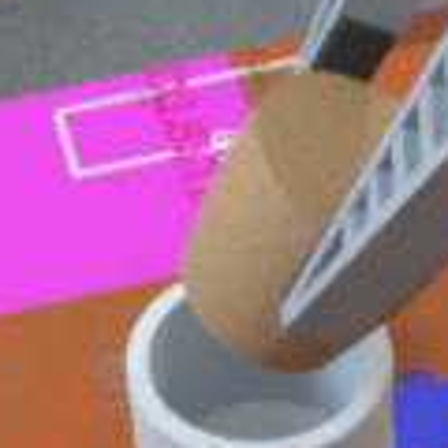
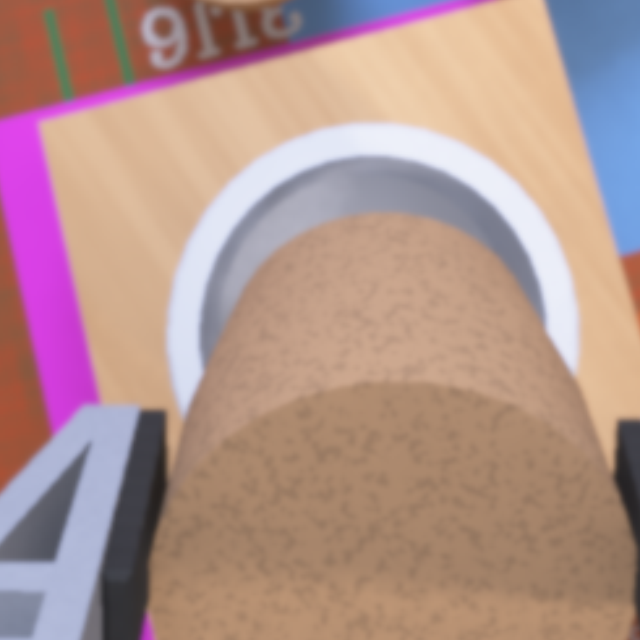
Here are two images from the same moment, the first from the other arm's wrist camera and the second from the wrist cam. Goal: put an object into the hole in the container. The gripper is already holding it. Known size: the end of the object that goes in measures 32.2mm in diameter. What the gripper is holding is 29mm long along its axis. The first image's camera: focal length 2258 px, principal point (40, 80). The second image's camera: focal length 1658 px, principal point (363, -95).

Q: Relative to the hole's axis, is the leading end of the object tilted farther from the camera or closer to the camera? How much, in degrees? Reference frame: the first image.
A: 1° farther
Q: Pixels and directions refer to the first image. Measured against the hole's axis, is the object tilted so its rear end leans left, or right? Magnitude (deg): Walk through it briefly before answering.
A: Leading end at (262, 297)
20 mm back along its center line: (332, 209)
If it were straight, that would be at (255, 197)
The difference has a component of 75.7 px right
At about 7.34 px/mm, that's 75.7 / 7.34 = 10.3 mm
Its rear end leans asin(10.3 / 20) = 31° that way, so its leading end points left
So: 31° right
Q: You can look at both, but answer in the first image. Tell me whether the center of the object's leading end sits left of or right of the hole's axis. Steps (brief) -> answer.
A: Leading end at (262, 297), hole at (258, 354)
Gap along the axis ≈ 11.8 mm
Pushed straight in, it lands at (266, 352)
Its miss has a component of 8.1 px right
Scale that way ≈ 6.88 px/mm
Offset = 8.1 / 6.88 = 1.2 mm
So: right
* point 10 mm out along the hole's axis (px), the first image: (254, 308)
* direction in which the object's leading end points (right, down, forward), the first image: [-0.42, 0.66, 0.62]
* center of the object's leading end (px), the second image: (381, 349)
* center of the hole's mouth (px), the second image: (373, 331)
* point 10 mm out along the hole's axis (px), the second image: (376, 335)
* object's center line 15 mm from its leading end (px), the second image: (387, 460)
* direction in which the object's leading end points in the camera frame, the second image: [-0.02, -0.32, 0.95]
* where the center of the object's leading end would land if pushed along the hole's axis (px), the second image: (377, 344)
